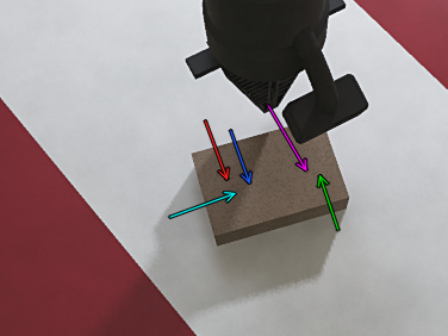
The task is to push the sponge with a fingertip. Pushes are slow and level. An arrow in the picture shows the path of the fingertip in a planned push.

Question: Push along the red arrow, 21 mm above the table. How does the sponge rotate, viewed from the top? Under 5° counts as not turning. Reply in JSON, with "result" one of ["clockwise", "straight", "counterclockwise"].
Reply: {"result": "counterclockwise"}

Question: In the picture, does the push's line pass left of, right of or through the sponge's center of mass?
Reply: Left of it

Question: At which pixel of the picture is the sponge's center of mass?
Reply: [269, 181]

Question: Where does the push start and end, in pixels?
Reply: From [205, 120] to [226, 178]
